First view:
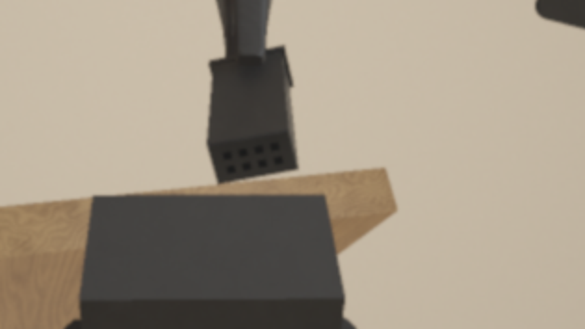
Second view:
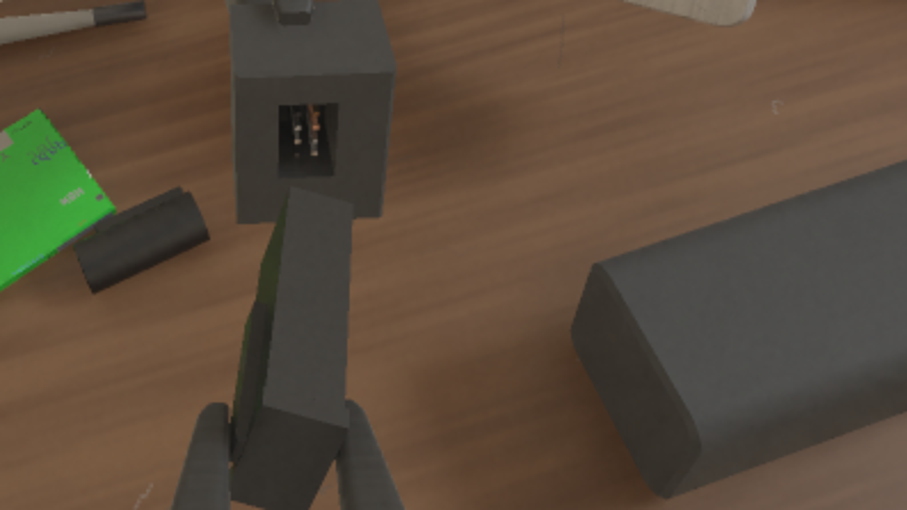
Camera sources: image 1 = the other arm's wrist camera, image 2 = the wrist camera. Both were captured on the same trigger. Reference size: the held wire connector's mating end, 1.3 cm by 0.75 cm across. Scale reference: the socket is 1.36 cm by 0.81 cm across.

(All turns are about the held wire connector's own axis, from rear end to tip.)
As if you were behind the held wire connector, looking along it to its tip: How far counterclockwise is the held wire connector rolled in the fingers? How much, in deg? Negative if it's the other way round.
-16
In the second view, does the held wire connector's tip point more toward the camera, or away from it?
away
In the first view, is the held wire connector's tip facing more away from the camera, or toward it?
toward
